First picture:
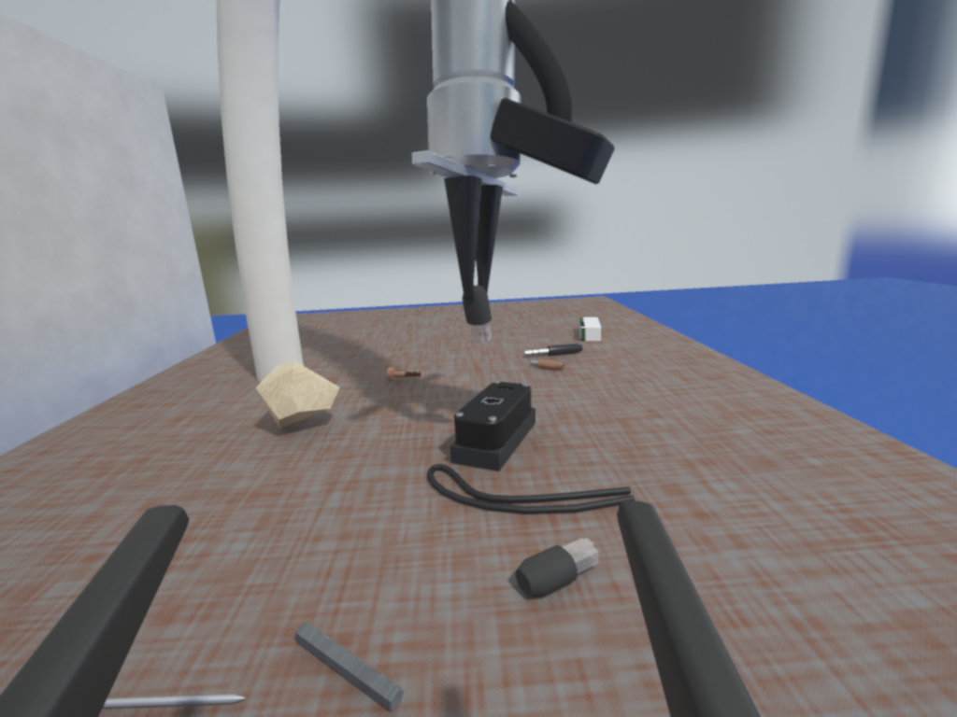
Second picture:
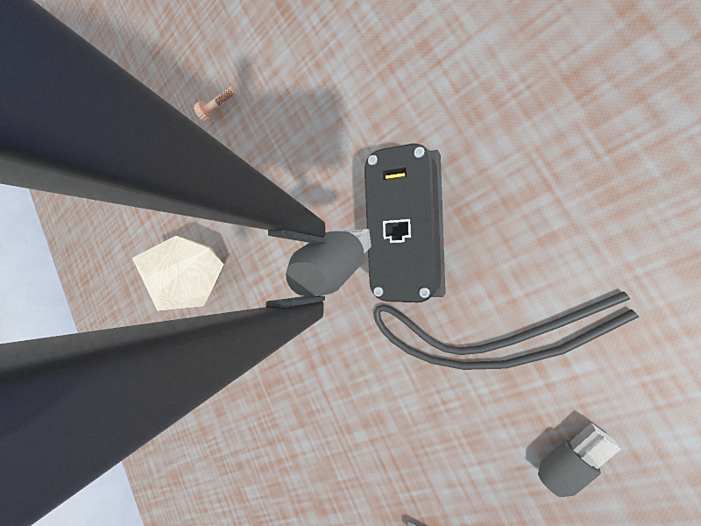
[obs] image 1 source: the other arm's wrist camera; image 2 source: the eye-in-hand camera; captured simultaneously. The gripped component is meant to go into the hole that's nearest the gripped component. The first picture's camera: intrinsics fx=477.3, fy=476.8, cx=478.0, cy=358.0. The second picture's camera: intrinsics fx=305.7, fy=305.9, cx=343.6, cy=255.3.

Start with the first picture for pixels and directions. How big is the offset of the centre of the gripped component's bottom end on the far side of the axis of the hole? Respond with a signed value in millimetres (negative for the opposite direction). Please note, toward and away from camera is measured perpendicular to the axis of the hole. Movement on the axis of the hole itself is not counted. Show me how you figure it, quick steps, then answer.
The first picture: leading end at (482, 339), hole at (492, 400)
The second picture: leading end at (355, 238), hole at (396, 229)
Let g be the gap along the axis, d the offset away from the first picture's camera, and s the offset to the right in the first picture
s ≈ -5.0 mm
In the first picture it looks 42.3 mm out along the axis: 0.93 g + 0.36 d = 42.3
In the second picture it looks 4.9 mm across the axis (down is positive): -0.84 d - 0.54 s = 4.9
Solving: g = 46.5 mm, d = -2.6 mm
Answer: -2.6
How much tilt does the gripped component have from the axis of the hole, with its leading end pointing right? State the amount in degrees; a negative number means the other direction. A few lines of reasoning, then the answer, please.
Leading end at (482, 339)
30 mm back along its center line: (475, 300)
If it were straight, that would be at (480, 296)
The difference has a component of 5.2 px left
At about 1.5 px/mm, that's 5.2 / 1.5 = 3.5 mm
Its back end leans asin(3.5 / 30) = 7° that way, so its leading end points right
Answer: 7
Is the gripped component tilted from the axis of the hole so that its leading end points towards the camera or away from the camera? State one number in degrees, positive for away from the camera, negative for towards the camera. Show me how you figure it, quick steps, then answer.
If it were straight, the gripped component would be seen about 76° from end-on
It's seen about 61° from end-on
Its back end leans 76 - 61 = 15° towards the camera, so its leading end points away from the camera
Answer: 15
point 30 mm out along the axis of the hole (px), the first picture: (490, 360)
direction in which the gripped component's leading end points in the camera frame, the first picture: [0.16, 0.84, 0.52]
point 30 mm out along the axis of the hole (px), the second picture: (378, 227)
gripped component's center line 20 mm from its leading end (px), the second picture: (333, 256)
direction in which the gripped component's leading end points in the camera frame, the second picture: [0.38, -0.34, 0.86]
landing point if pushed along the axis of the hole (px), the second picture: (390, 238)
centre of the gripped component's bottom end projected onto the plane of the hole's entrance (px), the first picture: (485, 402)
